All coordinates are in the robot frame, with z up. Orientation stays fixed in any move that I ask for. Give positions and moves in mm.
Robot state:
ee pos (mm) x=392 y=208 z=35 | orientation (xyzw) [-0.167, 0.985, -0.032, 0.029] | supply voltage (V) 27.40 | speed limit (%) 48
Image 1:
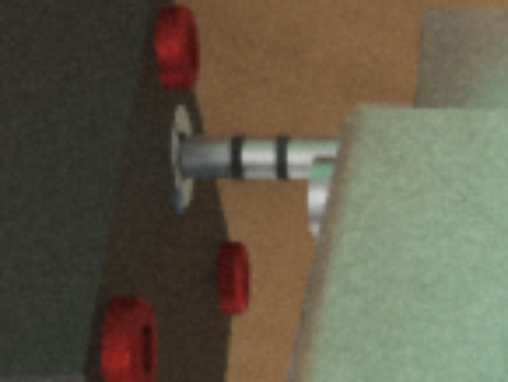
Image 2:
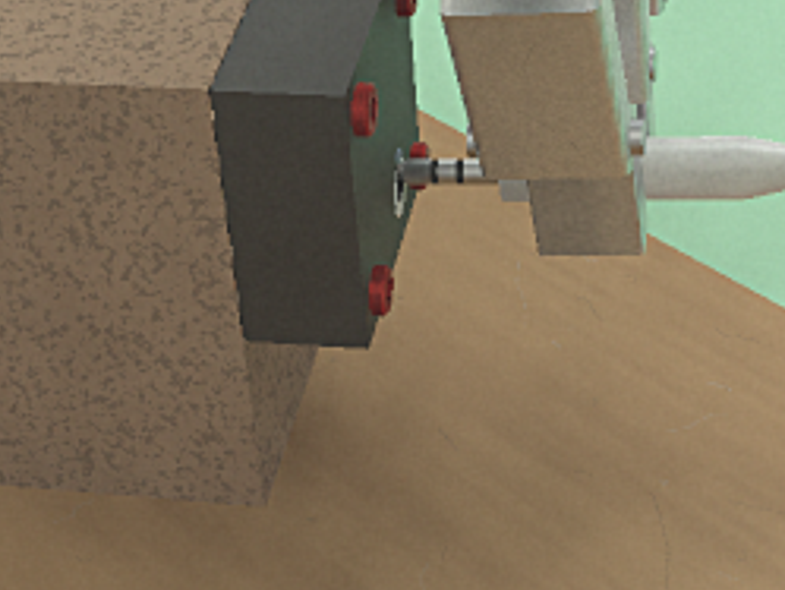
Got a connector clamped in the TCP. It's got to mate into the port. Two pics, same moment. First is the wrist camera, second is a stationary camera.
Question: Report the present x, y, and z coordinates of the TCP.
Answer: x=392 y=208 z=35

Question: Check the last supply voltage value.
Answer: 27.40 V
